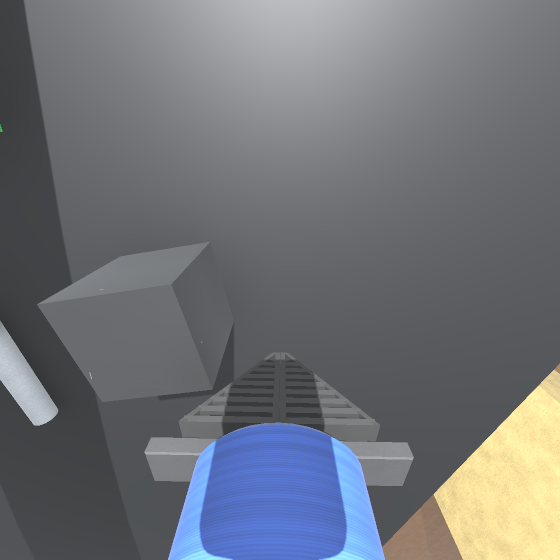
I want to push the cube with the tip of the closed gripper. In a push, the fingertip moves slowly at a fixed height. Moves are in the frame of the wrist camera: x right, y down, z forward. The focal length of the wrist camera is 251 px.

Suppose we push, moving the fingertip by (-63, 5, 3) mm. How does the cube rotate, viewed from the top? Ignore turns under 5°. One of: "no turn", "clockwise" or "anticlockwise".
clockwise

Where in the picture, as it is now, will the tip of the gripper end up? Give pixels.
(167, 369)

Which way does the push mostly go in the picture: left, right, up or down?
left

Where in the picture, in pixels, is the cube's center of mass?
(160, 315)

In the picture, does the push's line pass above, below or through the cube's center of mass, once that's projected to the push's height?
Below it

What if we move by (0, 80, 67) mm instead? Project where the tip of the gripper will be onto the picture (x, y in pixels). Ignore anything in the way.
(280, 435)

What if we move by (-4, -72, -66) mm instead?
(267, 185)

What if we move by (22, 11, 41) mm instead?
(311, 359)

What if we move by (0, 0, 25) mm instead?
(280, 350)

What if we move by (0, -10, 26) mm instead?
(280, 334)

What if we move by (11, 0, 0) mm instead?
(300, 362)

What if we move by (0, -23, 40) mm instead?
(280, 311)

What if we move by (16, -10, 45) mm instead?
(302, 329)
